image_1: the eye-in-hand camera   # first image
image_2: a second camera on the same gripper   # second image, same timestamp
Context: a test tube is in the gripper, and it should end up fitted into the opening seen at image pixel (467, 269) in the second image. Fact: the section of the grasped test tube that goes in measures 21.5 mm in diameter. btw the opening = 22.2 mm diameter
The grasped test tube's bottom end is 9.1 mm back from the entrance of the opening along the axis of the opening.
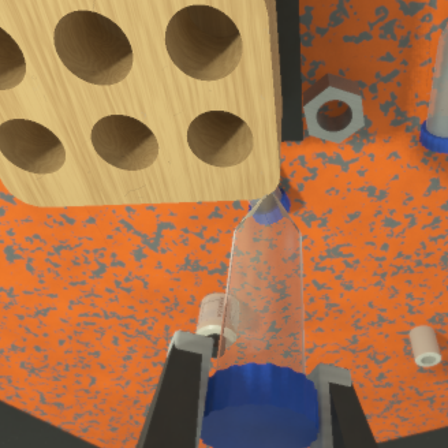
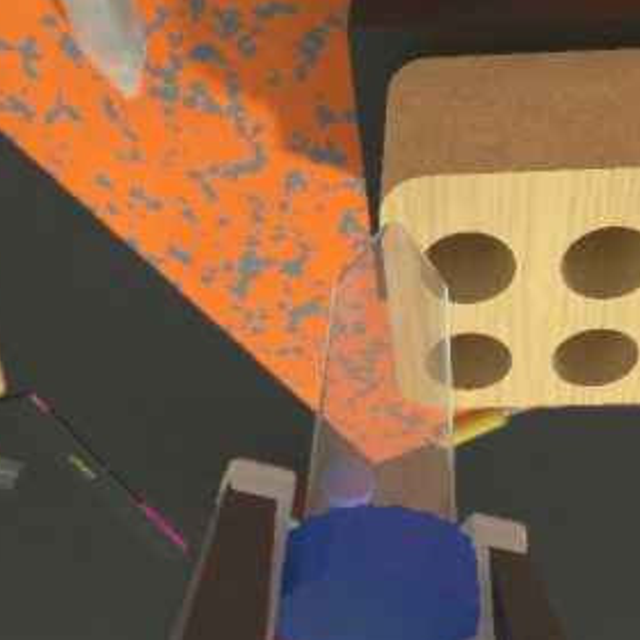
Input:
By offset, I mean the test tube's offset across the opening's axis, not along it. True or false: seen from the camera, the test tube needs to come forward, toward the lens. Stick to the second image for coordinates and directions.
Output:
False
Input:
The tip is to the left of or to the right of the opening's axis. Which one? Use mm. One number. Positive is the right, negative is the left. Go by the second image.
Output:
-15.9
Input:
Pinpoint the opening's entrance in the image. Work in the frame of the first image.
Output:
(220, 140)
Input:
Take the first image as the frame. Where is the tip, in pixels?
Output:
(269, 199)
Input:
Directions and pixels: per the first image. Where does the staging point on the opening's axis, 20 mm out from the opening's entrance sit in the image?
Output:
(212, 176)
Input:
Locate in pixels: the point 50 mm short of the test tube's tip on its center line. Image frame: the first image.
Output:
(263, 320)
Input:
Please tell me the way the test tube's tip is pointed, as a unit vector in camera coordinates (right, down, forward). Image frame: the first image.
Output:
[0.00, -0.66, 0.75]
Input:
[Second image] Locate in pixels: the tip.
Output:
(393, 232)
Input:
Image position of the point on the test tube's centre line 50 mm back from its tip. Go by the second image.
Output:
(384, 433)
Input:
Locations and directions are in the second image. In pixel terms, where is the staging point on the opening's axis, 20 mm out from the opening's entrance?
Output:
(471, 332)
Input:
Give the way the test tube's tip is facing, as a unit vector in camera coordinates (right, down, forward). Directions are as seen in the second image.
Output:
[0.00, -0.66, 0.75]
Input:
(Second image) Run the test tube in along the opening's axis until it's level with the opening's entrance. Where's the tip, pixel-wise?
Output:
(394, 205)
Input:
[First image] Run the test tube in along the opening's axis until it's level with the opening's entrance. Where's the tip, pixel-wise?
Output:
(270, 183)
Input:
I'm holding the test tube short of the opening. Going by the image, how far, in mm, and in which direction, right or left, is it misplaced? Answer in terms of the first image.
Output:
18.9 mm, right
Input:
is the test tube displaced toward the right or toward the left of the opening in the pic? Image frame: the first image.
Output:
toward the right
